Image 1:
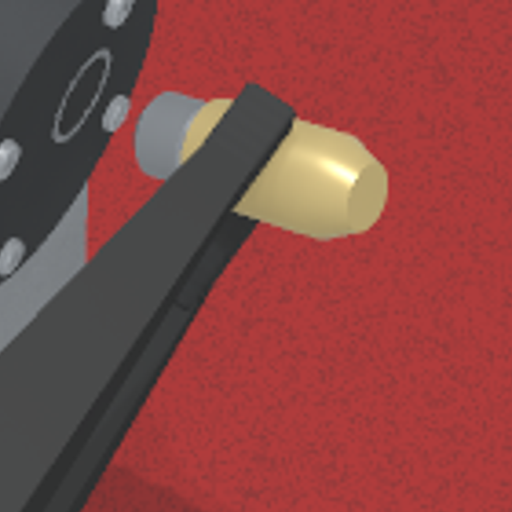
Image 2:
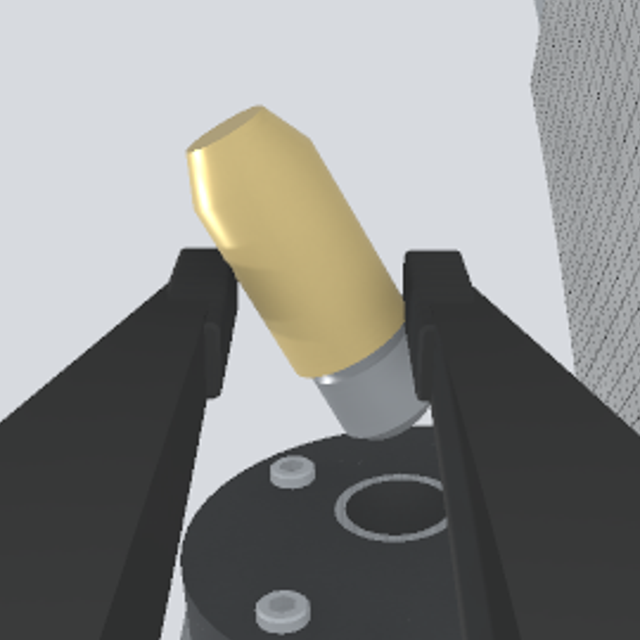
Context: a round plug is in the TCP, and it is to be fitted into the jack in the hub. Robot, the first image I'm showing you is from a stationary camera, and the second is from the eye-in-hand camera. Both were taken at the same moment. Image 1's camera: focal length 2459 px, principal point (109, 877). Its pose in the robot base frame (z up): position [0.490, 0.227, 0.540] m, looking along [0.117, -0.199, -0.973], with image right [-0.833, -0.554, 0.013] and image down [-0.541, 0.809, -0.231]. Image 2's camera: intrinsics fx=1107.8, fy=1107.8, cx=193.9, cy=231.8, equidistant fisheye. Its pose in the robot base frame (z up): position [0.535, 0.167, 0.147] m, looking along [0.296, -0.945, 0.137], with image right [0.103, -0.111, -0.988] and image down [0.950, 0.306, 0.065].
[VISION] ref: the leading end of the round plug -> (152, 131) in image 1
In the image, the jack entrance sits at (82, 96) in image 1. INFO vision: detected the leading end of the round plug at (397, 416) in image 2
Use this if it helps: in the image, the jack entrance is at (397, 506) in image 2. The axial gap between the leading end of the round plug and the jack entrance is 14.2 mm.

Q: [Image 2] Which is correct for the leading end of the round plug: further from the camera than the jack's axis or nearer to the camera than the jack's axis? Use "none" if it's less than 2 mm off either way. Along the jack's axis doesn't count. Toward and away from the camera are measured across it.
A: none

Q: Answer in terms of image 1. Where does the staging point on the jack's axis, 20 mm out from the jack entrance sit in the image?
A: (175, 152)

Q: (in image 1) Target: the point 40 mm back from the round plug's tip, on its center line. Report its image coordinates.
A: (330, 186)

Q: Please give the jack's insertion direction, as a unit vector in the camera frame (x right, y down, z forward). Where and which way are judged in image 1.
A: [-0.83, -0.54, 0.12]

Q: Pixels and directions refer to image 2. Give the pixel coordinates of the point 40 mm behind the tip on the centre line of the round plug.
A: (254, 178)

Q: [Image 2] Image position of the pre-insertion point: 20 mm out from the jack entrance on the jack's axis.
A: (394, 384)

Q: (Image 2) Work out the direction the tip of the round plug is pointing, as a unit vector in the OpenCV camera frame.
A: [0.52, 0.83, 0.22]

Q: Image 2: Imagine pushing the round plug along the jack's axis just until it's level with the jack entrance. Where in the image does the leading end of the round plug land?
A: (399, 501)

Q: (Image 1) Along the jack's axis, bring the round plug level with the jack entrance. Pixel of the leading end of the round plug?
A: (86, 91)
